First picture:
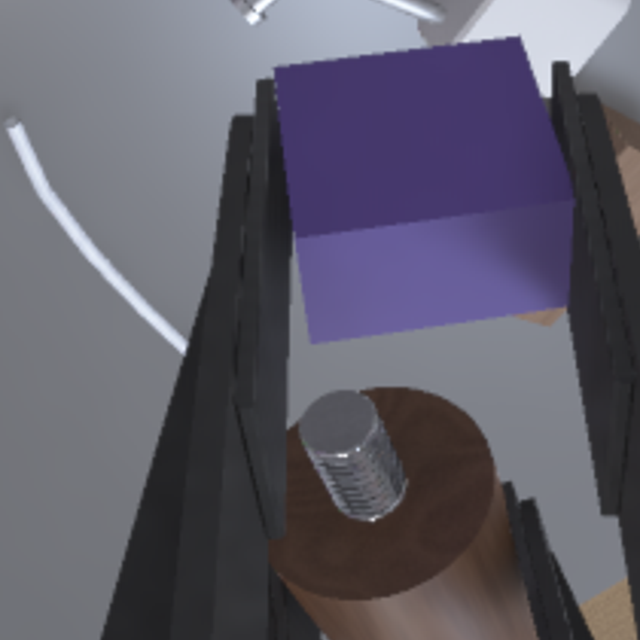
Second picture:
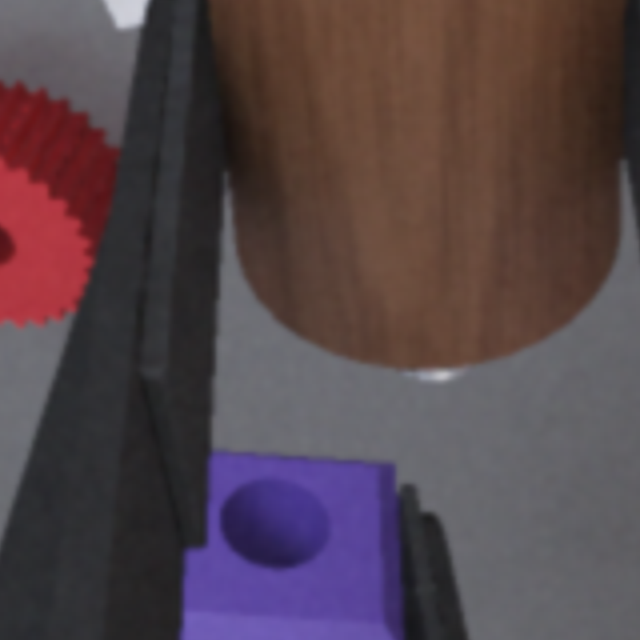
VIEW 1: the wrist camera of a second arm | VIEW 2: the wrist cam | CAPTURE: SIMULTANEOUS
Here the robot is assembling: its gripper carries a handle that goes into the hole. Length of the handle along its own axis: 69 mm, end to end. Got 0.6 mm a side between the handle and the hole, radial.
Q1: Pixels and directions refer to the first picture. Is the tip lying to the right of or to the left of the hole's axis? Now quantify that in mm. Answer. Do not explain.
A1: left, 11 mm

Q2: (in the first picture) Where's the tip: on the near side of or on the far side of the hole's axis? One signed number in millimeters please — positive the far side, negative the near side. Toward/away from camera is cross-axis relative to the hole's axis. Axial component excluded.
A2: 0

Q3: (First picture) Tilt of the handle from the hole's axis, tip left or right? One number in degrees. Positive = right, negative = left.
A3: -11
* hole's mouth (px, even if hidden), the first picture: (423, 240)
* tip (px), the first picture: (337, 421)
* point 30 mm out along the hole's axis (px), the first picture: (432, 413)
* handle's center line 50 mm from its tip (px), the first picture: (431, 608)
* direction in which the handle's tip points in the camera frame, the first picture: [-0.20, -0.70, -0.68]
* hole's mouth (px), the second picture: (275, 523)
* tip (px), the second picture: (433, 340)
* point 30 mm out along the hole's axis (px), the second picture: (307, 328)
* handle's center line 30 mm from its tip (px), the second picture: (421, 89)
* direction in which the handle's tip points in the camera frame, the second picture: [0.01, 0.78, 0.63]
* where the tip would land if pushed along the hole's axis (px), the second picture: (387, 527)
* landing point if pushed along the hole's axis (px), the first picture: (313, 253)

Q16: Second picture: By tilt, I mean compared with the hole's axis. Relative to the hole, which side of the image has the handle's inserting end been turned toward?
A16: Right

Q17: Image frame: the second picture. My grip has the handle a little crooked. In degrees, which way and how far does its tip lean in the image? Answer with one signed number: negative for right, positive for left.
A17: -11°

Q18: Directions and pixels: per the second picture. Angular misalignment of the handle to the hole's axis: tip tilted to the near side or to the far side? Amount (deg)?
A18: far side, 3°

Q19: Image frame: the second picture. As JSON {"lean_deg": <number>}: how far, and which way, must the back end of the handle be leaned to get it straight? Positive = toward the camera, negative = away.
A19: {"lean_deg": -3}

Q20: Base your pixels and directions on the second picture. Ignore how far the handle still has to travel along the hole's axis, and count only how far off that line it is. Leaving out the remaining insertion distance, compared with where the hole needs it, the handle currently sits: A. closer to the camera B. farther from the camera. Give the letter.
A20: B
